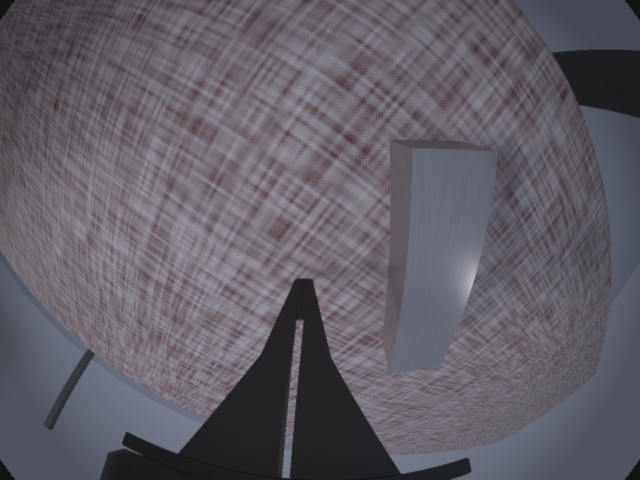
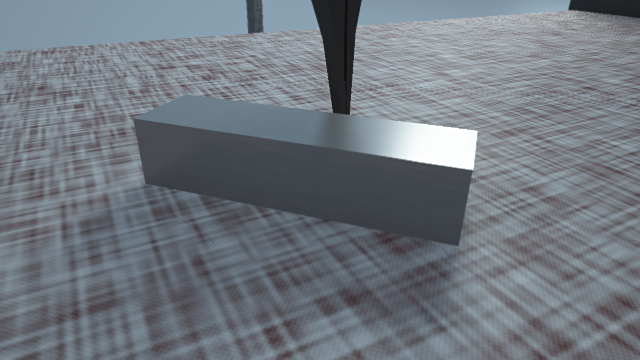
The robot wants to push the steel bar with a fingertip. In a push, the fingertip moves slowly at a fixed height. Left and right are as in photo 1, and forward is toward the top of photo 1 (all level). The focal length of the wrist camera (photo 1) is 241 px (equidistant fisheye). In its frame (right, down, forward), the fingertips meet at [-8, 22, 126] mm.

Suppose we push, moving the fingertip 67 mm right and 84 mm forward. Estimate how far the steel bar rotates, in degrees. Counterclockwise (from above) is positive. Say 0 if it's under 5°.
-21

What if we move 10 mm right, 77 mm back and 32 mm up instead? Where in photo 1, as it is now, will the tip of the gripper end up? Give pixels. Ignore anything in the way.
[321, 400]

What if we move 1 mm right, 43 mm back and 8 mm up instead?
[307, 342]
